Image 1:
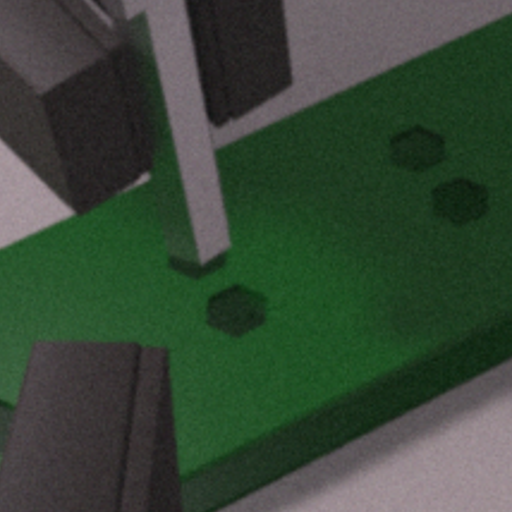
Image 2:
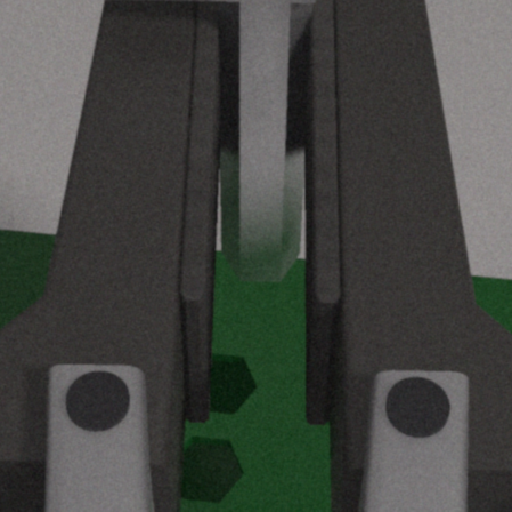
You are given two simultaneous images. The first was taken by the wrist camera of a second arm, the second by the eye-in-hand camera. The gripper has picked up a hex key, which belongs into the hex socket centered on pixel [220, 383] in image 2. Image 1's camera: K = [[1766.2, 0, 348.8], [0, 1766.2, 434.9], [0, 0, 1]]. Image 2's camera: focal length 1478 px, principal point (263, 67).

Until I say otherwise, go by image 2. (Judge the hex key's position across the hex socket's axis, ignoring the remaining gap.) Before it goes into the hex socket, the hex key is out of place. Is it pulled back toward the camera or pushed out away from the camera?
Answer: Pushed out
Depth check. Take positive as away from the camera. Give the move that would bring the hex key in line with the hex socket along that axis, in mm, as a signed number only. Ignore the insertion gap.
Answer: -2.5
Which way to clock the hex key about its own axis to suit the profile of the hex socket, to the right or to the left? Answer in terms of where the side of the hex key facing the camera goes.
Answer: Left
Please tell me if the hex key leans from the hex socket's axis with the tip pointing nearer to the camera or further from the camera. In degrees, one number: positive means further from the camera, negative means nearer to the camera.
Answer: -0.4
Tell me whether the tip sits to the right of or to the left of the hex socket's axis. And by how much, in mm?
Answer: 5.7 mm right
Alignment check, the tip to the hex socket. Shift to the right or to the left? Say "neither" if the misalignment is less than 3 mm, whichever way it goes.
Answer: Left
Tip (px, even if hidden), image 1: (198, 238)
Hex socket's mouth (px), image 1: (236, 310)
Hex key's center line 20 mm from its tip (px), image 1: (175, 130)
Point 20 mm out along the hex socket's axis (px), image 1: (222, 214)
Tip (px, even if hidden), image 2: (260, 255)
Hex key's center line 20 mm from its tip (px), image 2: (262, 140)
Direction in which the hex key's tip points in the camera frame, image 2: [-0.01, 0.67, 0.74]
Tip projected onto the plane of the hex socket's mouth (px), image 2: (265, 361)
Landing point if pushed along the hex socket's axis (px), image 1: (216, 345)
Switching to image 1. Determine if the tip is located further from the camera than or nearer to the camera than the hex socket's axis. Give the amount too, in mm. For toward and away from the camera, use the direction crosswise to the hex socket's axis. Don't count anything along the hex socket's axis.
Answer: 5.2 mm nearer
